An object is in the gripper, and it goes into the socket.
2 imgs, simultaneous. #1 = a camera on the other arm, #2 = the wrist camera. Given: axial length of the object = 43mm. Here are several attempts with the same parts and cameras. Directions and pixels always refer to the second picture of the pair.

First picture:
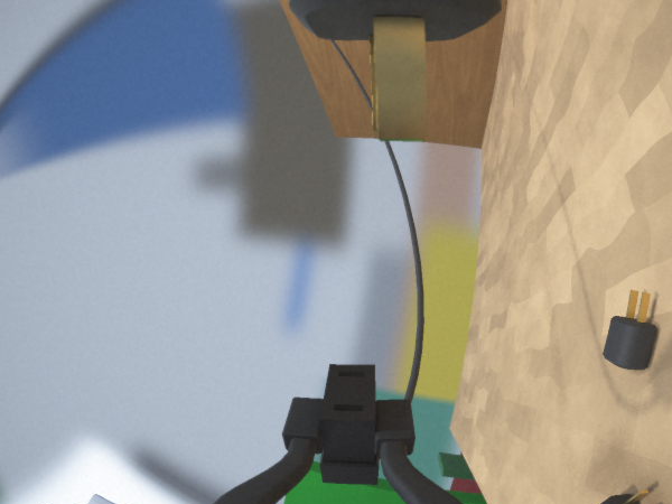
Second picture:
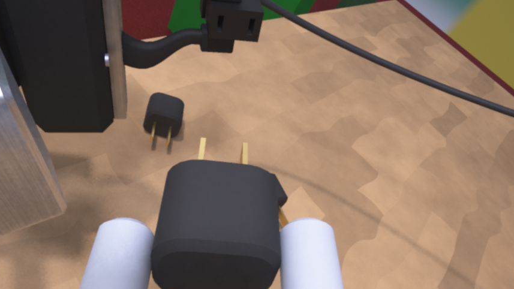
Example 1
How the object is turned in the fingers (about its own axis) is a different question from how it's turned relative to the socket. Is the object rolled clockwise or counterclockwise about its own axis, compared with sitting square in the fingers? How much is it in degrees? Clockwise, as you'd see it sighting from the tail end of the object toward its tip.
9° clockwise
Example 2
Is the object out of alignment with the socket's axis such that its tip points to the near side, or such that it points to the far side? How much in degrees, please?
3° to the far side
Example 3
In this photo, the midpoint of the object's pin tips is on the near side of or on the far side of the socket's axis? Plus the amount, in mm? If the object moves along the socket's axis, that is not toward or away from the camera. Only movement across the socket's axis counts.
5.8 mm to the far side
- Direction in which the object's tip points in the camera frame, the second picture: [0.00, -0.73, 0.68]
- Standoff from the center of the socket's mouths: 59.4 mm

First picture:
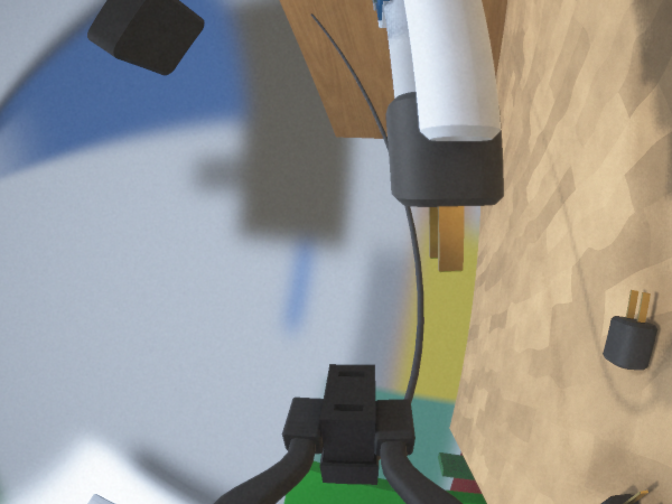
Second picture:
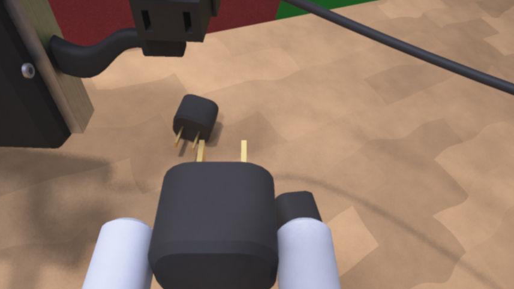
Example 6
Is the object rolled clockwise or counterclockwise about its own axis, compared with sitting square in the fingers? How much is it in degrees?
0°
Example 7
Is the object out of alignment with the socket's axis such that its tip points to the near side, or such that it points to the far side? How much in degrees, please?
4° to the far side
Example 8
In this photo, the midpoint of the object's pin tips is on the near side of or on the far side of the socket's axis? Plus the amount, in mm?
17.7 mm to the far side
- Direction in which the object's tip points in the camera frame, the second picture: [0.00, -0.73, 0.68]
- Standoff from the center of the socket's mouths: 26.7 mm

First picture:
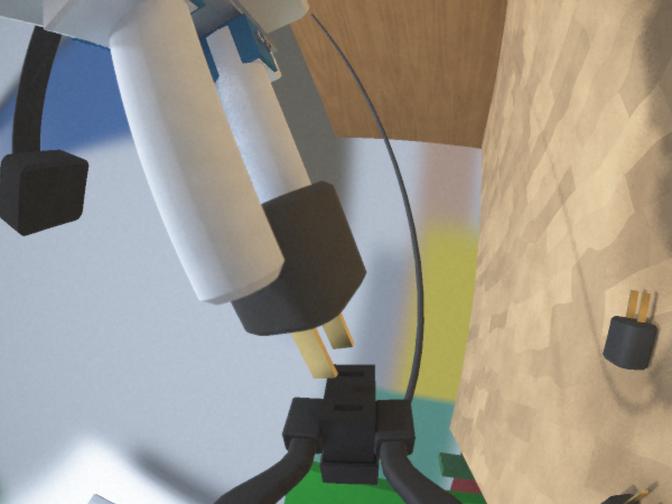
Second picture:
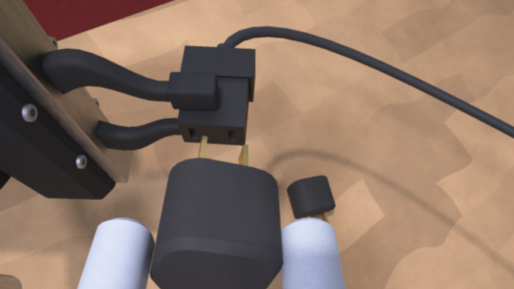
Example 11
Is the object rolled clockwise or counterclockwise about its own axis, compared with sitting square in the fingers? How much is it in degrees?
16° clockwise
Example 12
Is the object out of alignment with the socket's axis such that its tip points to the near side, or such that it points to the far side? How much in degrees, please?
19° to the far side
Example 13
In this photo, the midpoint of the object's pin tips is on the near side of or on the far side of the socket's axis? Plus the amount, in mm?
4.5 mm to the near side
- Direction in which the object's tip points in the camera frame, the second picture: [0.00, -0.73, 0.68]
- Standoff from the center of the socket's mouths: 5.8 mm

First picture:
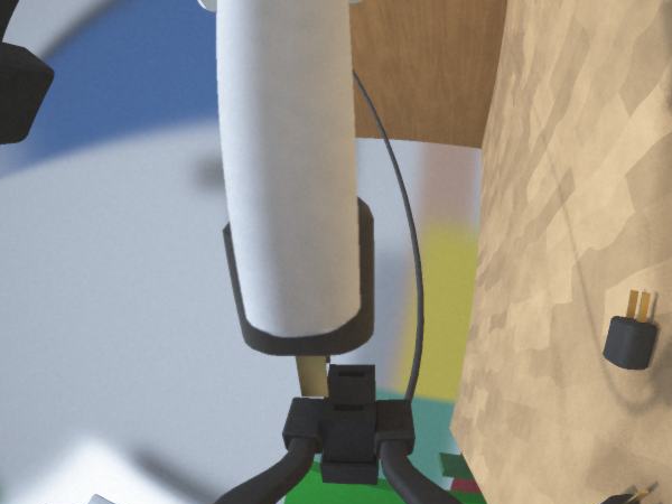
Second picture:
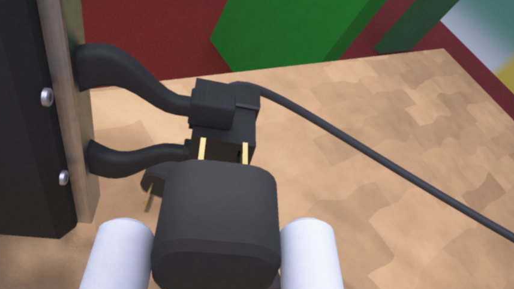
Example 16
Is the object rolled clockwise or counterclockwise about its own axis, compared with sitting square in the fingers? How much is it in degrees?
9° clockwise
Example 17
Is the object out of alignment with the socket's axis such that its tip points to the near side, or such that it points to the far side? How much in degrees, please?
0°
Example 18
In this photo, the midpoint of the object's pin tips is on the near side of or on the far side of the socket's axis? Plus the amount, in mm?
8.1 mm to the near side
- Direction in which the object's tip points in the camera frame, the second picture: [0.00, -0.73, 0.68]
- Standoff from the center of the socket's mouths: 4.0 mm

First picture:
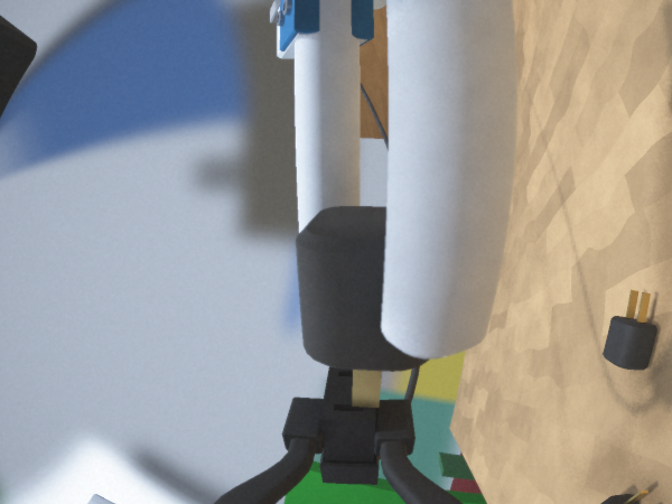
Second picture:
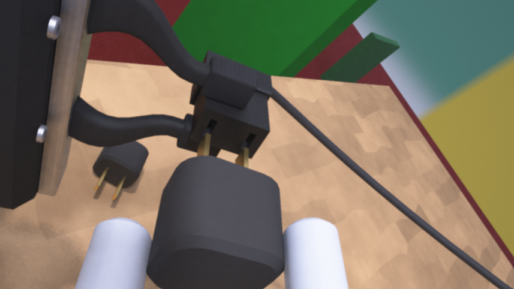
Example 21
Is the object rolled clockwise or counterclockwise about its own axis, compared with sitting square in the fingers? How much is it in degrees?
28° clockwise
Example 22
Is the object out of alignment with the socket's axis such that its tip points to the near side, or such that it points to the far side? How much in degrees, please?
2° to the near side
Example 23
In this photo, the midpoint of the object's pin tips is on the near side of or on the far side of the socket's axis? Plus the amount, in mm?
3.9 mm to the far side
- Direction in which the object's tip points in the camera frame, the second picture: [0.00, -0.73, 0.68]
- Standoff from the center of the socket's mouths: 1.0 mm
